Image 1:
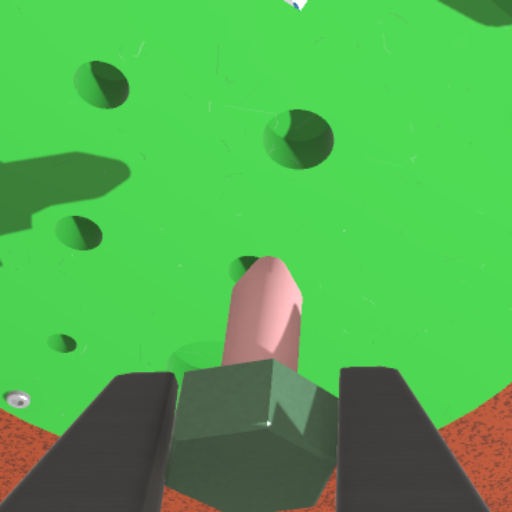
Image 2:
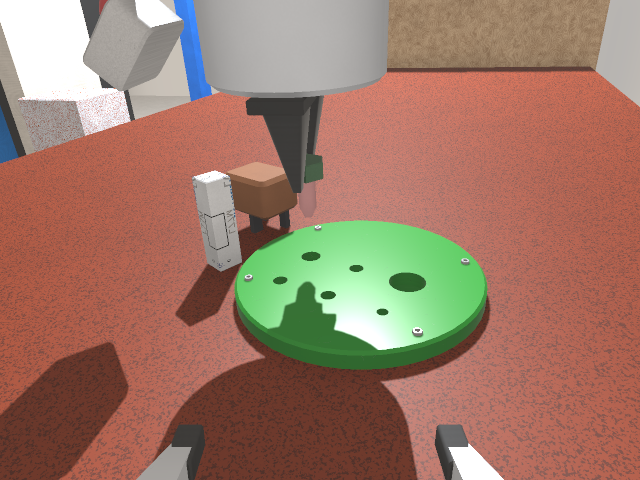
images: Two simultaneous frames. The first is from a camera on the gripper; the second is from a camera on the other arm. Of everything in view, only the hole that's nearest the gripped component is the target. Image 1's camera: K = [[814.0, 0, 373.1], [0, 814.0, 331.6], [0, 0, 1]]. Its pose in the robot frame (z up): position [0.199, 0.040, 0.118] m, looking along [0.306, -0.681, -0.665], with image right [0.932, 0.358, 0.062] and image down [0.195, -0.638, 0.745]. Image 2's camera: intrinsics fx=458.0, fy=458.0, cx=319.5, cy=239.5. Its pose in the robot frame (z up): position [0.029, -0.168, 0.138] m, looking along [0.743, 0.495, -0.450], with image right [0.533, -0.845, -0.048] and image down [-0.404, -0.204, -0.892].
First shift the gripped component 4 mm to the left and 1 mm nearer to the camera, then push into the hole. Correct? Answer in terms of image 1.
Not yet. That move goes the wrong way. Swing the gripped component's rear end 3 degrees to the right, pivoting on its leading end. Move the gripped component 4 mm to the right and 1 mm nearer to the camera. Then push it straight in.
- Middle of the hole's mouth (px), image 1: (298, 140)
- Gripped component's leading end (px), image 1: (270, 267)
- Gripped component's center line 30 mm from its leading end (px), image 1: (250, 456)
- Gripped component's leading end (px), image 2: (308, 215)
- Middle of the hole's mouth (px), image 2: (310, 256)
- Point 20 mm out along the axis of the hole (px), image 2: (308, 225)
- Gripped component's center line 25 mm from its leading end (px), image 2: (306, 173)
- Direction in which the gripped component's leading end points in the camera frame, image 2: [0.04, 0.87, 0.50]
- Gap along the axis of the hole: 28 mm
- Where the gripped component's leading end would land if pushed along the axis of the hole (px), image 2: (311, 259)
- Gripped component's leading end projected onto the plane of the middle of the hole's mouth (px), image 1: (273, 147)
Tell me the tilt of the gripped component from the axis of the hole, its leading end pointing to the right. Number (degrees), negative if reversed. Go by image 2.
0
